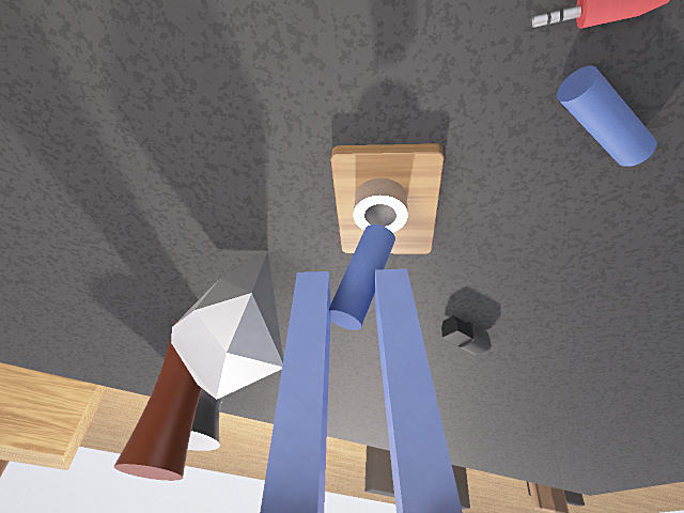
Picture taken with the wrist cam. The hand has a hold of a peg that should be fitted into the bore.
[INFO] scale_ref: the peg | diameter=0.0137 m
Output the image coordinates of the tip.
(379, 235)
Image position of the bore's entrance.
(380, 215)
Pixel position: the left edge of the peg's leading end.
(364, 231)
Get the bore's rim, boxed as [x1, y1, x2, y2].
[364, 204, 396, 227]
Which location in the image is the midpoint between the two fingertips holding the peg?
(352, 287)
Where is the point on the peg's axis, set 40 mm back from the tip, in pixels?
(345, 317)
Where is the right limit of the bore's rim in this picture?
(396, 216)
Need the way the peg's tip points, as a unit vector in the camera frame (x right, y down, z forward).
[0.37, -0.78, 0.51]
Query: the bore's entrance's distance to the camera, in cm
17.8 cm
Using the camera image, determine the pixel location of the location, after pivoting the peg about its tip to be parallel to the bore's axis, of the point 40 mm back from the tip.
(377, 317)
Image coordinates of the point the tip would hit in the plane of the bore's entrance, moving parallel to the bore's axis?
(380, 215)
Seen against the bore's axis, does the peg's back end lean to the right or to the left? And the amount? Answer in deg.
left, 17.1°
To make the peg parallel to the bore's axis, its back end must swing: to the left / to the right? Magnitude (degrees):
right, 17.1°
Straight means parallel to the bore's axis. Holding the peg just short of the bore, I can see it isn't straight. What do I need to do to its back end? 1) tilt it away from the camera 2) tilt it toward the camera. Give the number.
2
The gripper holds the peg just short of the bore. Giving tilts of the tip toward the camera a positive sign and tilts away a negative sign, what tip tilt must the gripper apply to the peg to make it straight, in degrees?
-5.9°
